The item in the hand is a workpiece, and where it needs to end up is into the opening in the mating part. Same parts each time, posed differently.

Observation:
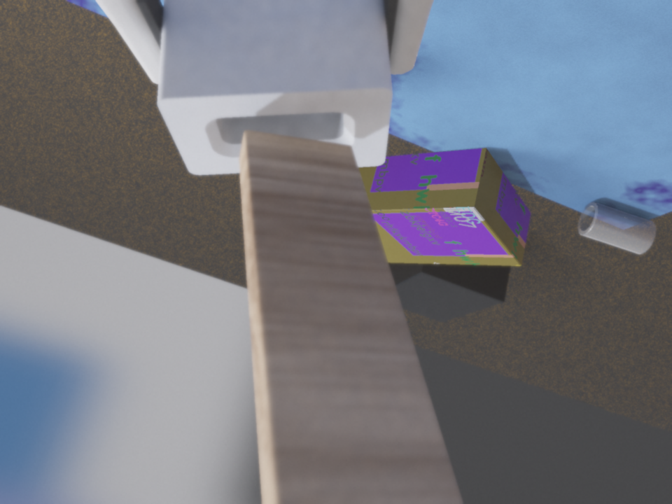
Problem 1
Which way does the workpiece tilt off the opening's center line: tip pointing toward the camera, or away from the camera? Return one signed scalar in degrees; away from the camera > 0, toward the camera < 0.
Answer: +27.0
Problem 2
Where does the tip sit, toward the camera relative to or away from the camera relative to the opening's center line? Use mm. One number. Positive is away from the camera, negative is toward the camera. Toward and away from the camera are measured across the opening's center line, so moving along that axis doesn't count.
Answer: -1.4
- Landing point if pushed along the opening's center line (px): (294, 131)
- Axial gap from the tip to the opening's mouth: 3.7 mm

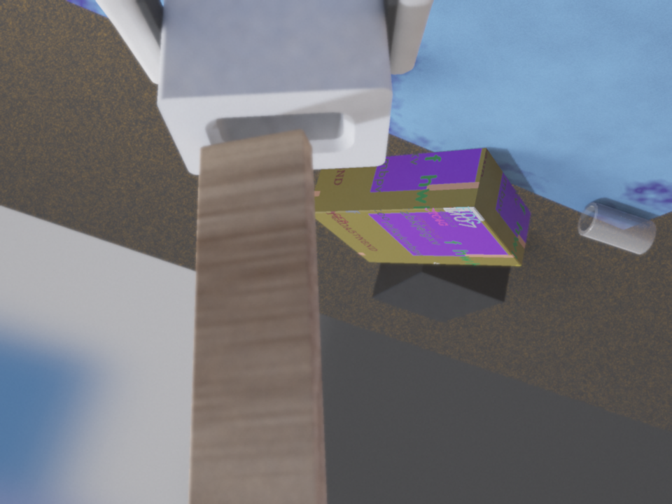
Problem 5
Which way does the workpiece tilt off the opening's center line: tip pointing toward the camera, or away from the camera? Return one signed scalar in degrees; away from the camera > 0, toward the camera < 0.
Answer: 0.0
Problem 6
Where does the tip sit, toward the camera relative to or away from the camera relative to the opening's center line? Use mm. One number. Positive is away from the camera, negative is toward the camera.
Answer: 0.0
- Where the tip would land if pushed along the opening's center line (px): (256, 135)
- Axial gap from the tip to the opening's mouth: 1.7 mm

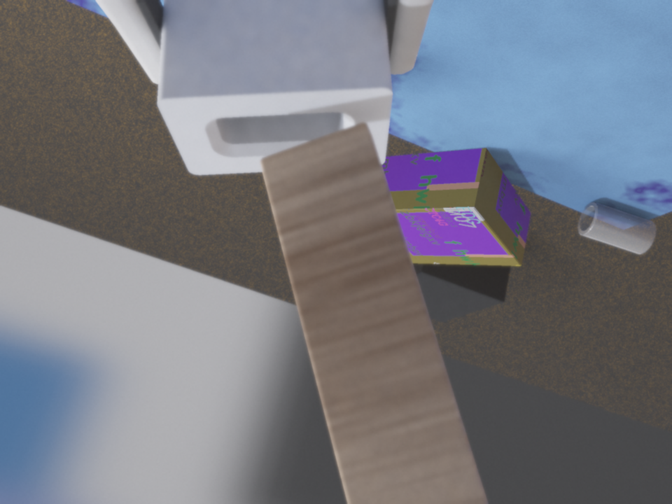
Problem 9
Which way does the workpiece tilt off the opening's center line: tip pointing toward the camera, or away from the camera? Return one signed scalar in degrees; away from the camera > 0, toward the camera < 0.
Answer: -4.7
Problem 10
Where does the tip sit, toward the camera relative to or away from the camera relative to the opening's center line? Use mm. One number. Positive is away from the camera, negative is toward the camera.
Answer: -4.2
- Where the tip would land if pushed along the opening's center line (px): (314, 120)
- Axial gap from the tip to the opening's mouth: 4.5 mm

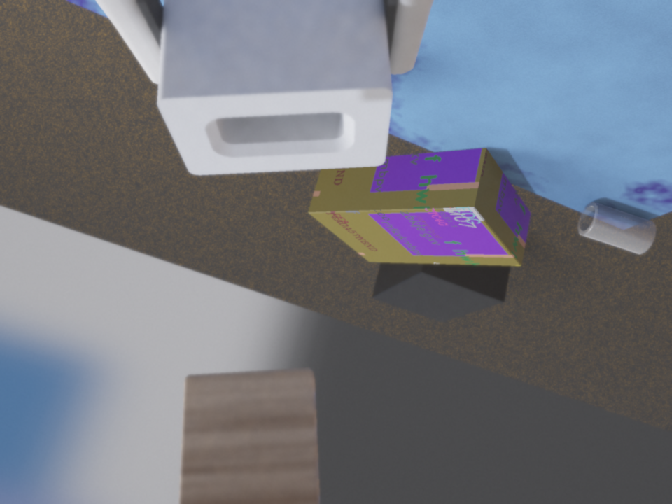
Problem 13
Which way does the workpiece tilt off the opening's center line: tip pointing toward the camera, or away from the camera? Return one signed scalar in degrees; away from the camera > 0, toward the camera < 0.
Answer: +3.5
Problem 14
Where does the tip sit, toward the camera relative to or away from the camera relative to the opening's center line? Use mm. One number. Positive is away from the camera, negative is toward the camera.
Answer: -1.0
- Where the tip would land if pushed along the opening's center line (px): (251, 132)
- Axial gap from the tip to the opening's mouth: 38.6 mm
